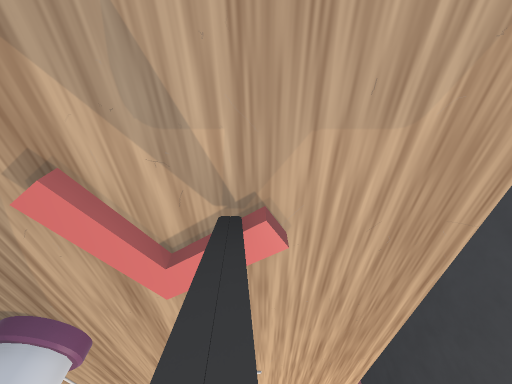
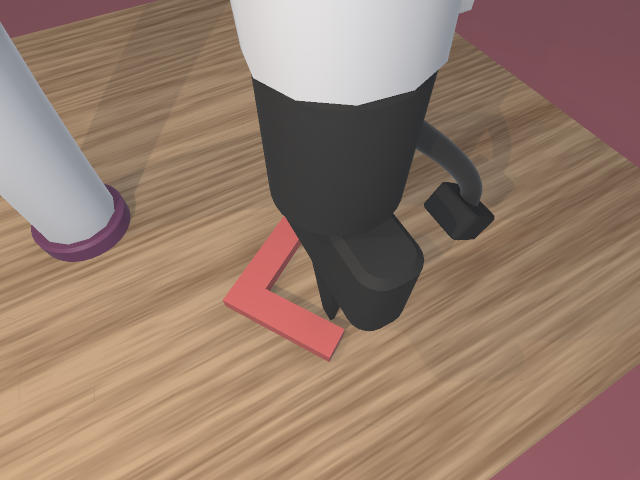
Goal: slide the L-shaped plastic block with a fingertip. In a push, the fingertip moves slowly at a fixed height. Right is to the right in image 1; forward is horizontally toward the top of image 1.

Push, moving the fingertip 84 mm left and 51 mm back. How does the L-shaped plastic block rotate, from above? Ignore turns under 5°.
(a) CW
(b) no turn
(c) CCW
b

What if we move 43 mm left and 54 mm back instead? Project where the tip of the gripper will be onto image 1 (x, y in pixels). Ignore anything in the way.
(178, 272)
